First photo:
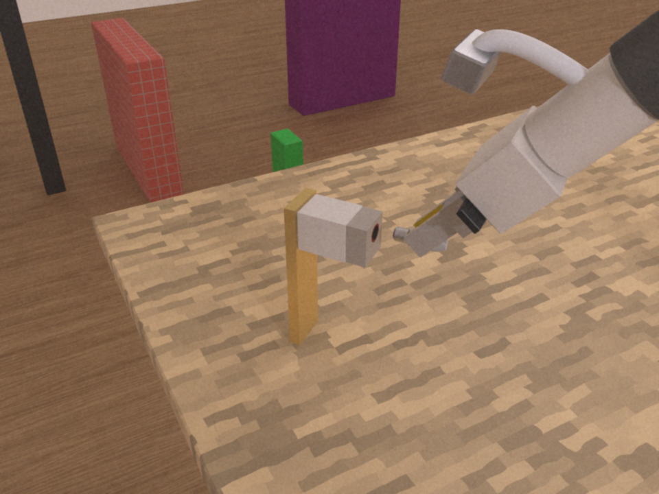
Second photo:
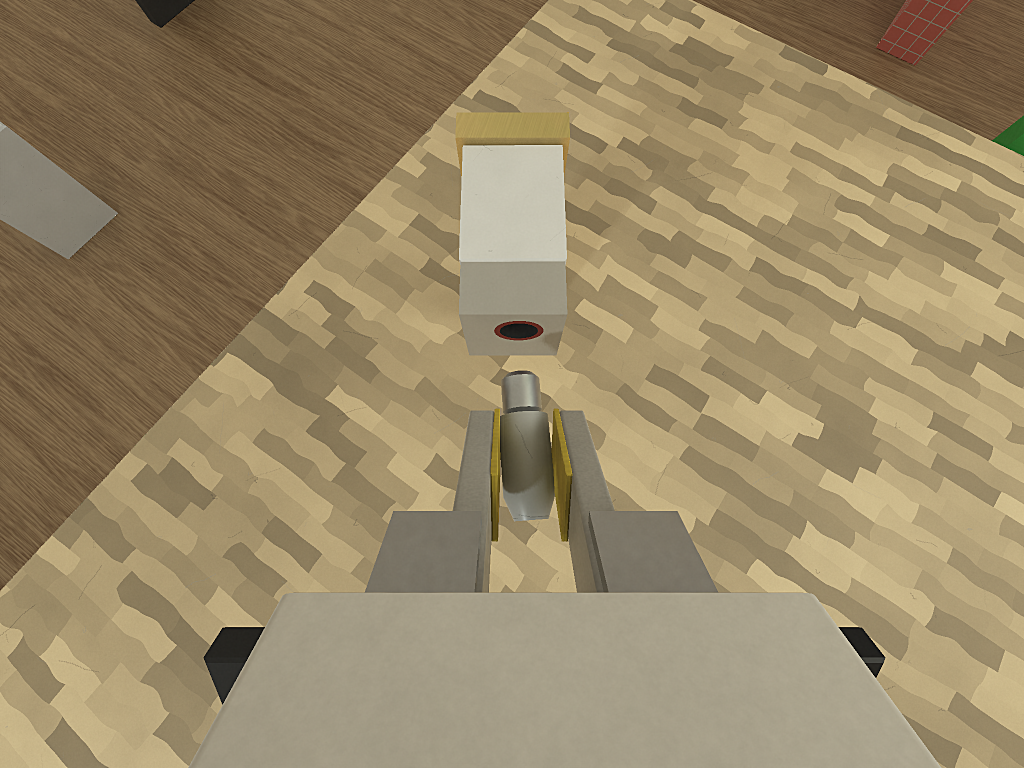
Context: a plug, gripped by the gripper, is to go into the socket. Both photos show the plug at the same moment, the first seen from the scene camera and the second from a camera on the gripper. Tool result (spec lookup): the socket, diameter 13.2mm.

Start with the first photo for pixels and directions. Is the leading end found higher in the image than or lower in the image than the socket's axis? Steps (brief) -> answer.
Leading end at x=394, y=233, socket at x=375, y=232
Gap along the axis ≈ 17.3 mm
Pushed straight in, it lands at x=375, y=228
Its miss has a component of 4.6 px up in the image
Scale that way ≈ 1.16 px/mm
Offset = 4.6 / 1.16 = 4.0 mm
Answer: higher

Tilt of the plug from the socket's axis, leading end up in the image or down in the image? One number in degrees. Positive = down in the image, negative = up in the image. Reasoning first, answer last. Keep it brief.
Leading end at x=394, y=233
30 mm back along its center line: x=428, y=240
If it were straight, that would be at x=427, y=242
The difference has a component of 1.5 px up in the image
At about 1.2 px/mm, that's 1.5 / 1.2 = 1.2 mm
Its tail end leans asin(1.2 / 30) = 2° that way, so its leading end points down in the image
Answer: +2

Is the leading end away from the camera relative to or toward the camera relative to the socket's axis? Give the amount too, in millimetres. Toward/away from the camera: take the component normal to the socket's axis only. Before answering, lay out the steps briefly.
The first photo: leading end at x=394, y=233, socket at x=375, y=232
The second photo: leading end at x=519, y=374, socket at x=518, y=331
Let g be the gap along the axis, d the offset away from the first photo's camera, and s the offset downward in the first photo
s ≈ -3.9 mm
In the first photo it looks 15.6 mm out along the axis: 0.95 g + 0.3 d = 15.6
In the second photo it looks 0.2 mm across the axis (right is positive): 0.81 d - 0.59 s = 0.2
Solving: g = 17.2 mm, d = -2.6 mm
Answer: toward, 2.6 mm

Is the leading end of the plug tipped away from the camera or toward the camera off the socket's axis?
toward
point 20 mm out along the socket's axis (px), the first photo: x=396, y=238
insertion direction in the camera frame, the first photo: [-0.90, -0.25, 0.36]
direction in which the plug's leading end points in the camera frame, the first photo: [-0.93, -0.21, 0.31]
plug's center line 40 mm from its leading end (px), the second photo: x=529, y=501
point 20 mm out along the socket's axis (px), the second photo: x=519, y=386
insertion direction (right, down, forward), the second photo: [0.00, -0.96, 0.28]
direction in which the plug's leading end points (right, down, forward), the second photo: [-0.07, -0.96, 0.28]
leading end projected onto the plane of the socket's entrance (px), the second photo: x=519, y=325
